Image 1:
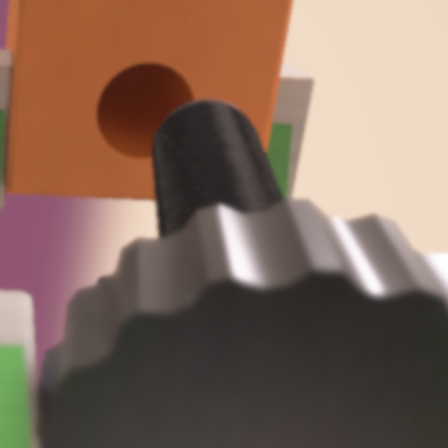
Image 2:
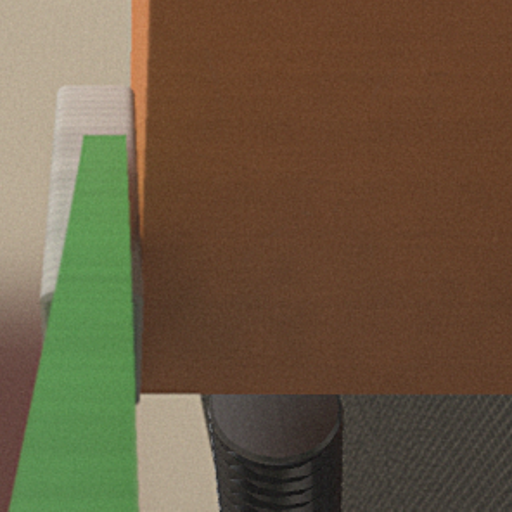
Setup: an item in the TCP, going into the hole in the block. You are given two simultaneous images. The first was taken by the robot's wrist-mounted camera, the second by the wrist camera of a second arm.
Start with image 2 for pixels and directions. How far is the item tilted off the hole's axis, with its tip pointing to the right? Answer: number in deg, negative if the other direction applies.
-8
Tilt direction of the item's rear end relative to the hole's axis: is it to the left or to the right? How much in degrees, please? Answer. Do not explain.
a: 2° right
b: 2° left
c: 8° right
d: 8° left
c
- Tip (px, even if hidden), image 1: [204, 147]
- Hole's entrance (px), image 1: [145, 111]
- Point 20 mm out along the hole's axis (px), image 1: [160, 135]
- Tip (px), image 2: [274, 403]
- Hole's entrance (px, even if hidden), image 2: [351, 265]
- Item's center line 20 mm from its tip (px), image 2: [278, 484]
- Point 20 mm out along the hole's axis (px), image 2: [329, 365]
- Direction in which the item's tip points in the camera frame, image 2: [-0.13, -0.83, -0.55]
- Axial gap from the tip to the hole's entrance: 29.0 mm
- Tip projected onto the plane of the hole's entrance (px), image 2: [298, 262]
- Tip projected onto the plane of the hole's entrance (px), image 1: [177, 111]
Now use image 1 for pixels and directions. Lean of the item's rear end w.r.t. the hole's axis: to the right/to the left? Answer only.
Left
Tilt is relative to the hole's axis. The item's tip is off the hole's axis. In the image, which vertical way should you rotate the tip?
Down
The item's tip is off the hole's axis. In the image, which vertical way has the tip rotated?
Up
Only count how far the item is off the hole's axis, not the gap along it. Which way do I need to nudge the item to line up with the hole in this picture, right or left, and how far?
Left, 6.8 mm
